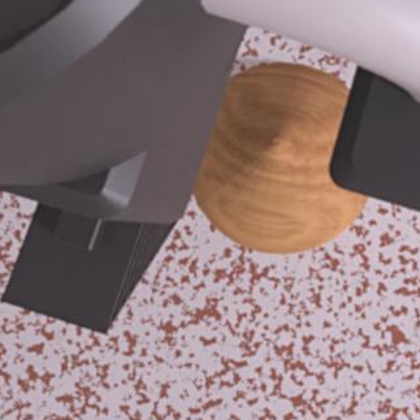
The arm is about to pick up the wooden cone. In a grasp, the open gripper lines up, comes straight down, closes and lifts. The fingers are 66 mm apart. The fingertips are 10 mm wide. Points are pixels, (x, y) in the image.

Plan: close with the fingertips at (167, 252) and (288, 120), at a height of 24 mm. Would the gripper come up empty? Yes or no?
Yes
